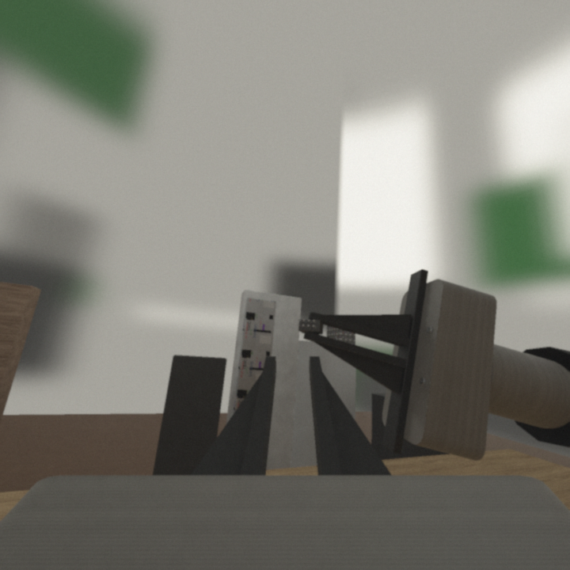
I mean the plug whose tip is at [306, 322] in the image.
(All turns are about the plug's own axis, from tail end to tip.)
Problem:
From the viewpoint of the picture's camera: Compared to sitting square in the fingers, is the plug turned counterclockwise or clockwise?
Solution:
counterclockwise

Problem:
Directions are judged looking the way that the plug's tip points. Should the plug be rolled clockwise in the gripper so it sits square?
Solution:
no

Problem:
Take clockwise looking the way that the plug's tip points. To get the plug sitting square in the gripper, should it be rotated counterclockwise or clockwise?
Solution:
counterclockwise

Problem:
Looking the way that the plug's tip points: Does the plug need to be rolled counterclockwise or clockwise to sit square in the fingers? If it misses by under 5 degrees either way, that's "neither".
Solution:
counterclockwise
